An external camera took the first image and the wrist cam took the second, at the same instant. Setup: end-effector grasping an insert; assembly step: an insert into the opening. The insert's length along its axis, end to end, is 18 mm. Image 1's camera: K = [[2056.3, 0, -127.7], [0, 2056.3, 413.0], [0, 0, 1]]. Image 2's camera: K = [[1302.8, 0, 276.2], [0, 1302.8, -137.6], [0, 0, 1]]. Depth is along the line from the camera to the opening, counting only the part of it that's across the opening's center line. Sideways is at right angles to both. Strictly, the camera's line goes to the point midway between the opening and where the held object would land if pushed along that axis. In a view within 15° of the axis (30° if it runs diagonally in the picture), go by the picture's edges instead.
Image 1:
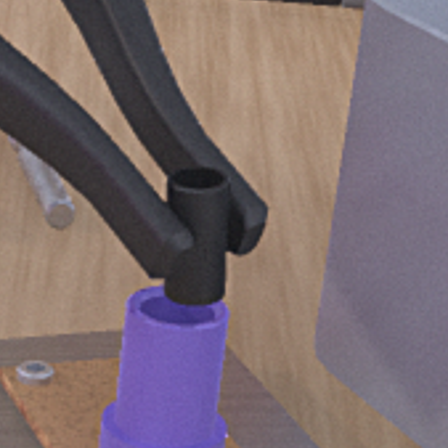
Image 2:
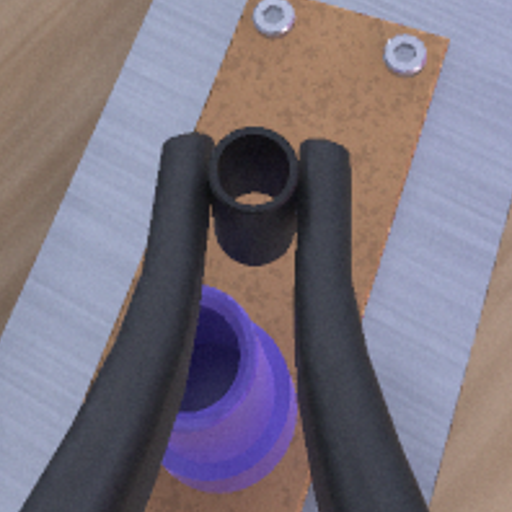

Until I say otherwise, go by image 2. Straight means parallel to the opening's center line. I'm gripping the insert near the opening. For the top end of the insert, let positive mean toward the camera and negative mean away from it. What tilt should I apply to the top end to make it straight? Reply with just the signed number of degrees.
-3
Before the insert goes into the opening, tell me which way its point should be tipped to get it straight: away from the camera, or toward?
Toward
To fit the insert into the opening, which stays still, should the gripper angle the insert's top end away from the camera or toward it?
Angle the top end 3 degrees away from the camera.
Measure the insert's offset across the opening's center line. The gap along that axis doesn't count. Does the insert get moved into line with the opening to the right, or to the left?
left
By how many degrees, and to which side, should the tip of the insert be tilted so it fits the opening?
4° to the right
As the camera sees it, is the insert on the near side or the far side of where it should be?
the far side
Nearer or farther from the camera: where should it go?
nearer
